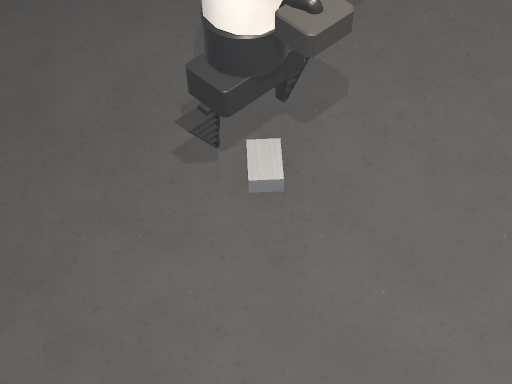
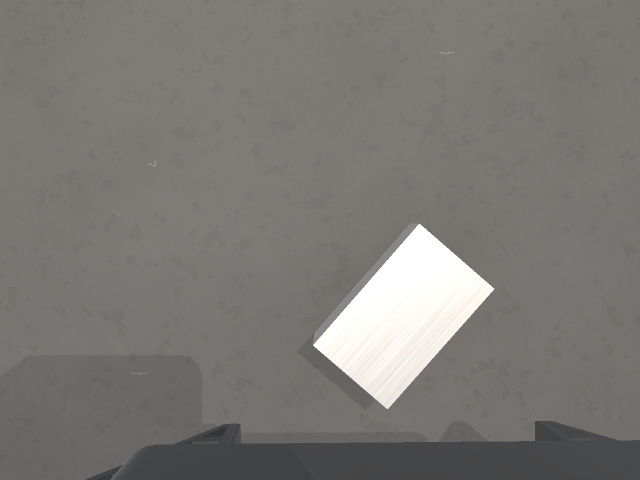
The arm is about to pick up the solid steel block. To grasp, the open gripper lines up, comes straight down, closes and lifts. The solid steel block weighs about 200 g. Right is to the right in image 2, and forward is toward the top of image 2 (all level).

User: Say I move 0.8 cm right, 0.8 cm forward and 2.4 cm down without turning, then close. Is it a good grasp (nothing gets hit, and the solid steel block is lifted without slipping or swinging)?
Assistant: No

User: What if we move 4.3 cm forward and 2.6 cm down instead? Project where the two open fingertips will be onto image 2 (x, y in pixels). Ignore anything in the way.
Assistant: [255, 273] and [499, 270]
